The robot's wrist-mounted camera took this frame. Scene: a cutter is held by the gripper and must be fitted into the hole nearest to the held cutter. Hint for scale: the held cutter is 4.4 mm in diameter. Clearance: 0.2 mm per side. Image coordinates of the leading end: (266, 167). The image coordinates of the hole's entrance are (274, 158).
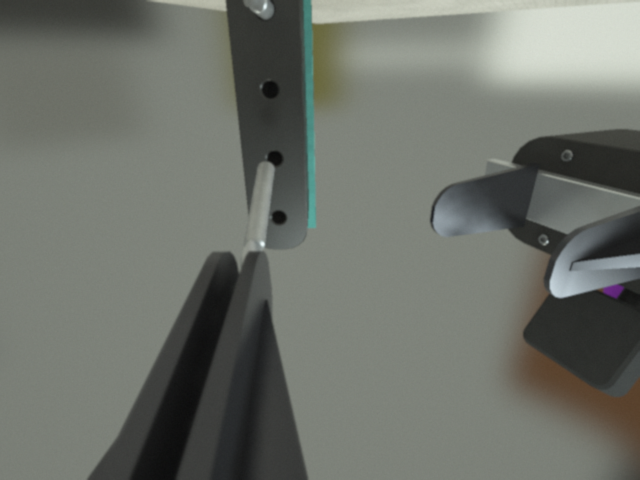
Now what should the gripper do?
Swing the cutter's back end 19.7° up in the image, pivoting on its leading end. Move the cutter 1.4 mm down in the image. Then slide it straight in.
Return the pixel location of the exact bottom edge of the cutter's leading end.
(266, 173)
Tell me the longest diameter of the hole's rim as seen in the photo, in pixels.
16
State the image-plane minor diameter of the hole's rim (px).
15
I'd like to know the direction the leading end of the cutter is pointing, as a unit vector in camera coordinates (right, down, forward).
[-0.01, -0.72, 0.70]
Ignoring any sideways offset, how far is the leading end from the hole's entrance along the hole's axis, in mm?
15.6 mm
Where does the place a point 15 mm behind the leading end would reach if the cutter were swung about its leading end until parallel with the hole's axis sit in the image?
(257, 184)
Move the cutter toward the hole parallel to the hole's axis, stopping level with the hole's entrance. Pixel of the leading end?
(272, 154)
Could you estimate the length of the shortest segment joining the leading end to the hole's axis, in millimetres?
1.5
